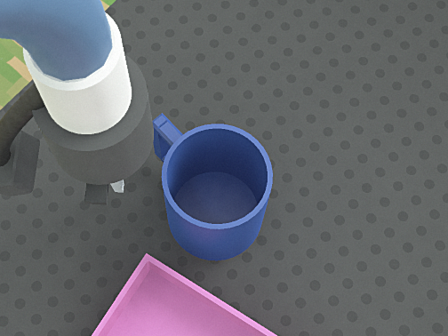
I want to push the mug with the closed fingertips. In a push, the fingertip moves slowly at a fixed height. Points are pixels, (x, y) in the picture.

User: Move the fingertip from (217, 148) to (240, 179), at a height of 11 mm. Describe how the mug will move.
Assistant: It slides, and turns clockwise by about 30° (seen from above).
